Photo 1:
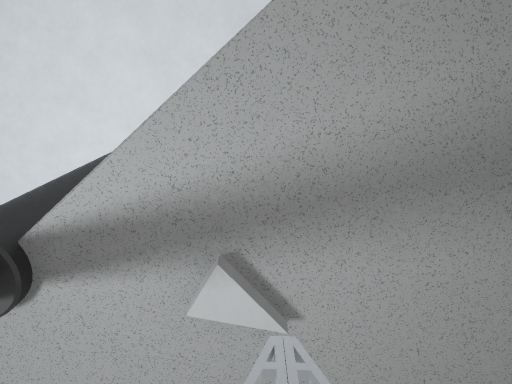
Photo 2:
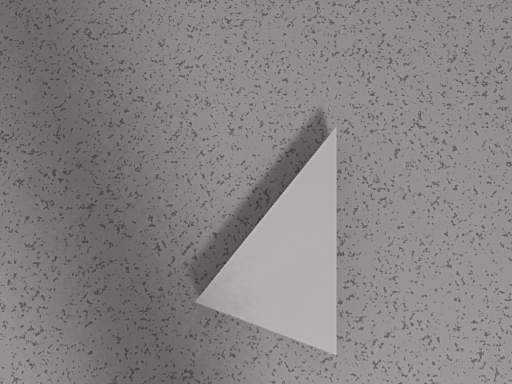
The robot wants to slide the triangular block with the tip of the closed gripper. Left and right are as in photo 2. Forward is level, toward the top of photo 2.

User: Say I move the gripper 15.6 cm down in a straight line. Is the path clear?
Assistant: Yes.
